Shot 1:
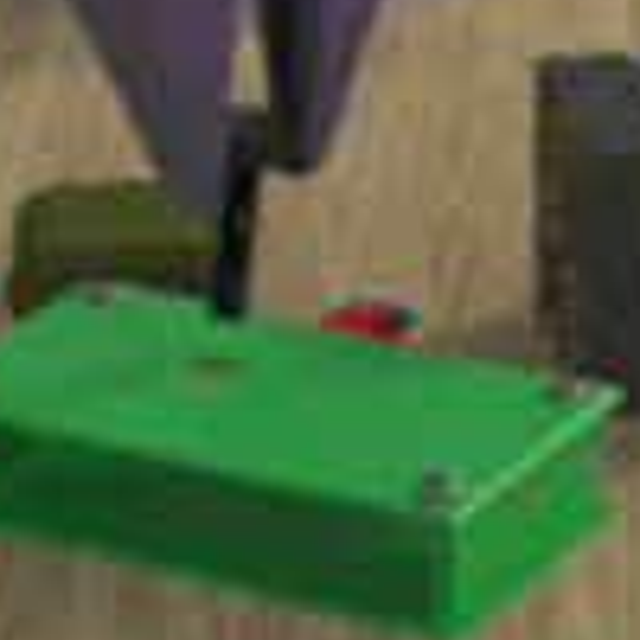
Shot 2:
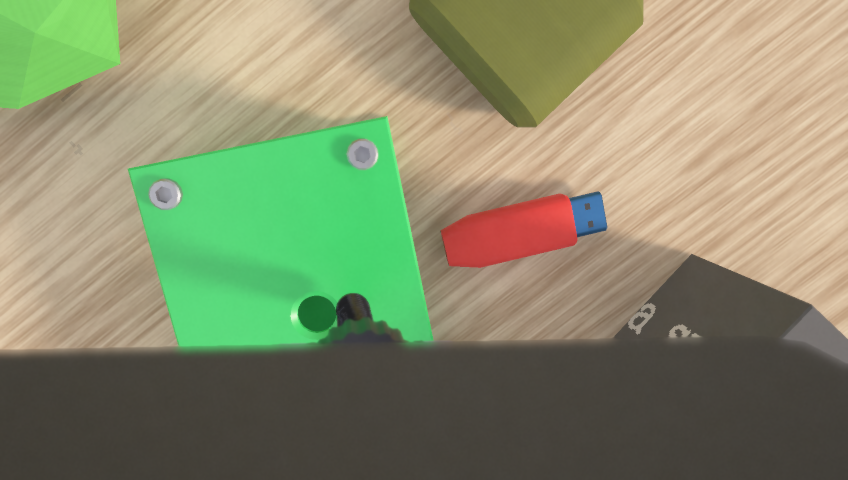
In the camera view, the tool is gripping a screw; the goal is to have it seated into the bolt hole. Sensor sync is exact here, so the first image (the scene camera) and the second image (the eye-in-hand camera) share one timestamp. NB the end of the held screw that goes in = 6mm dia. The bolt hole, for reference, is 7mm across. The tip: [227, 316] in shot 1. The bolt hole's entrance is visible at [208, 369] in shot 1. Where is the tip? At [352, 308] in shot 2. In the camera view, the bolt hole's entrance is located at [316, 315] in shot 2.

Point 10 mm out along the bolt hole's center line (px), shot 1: [205, 300]
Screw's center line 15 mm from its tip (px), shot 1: [237, 211]
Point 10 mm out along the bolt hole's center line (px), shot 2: [309, 333]
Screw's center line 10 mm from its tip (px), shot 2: [356, 330]
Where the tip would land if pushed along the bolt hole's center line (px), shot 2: [354, 300]
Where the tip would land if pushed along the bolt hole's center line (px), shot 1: [228, 349]
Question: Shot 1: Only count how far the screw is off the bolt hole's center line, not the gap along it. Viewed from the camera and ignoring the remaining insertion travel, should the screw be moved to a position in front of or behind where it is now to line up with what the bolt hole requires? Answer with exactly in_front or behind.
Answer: in_front
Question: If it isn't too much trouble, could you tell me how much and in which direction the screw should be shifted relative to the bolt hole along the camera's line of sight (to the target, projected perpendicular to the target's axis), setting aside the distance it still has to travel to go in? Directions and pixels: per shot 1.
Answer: 6.7 mm toward the camera
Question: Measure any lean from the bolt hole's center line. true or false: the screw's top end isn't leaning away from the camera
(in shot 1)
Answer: false
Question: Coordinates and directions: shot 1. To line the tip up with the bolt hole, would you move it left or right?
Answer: Left
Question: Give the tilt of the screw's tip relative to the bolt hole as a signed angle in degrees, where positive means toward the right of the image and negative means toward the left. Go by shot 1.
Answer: -7°
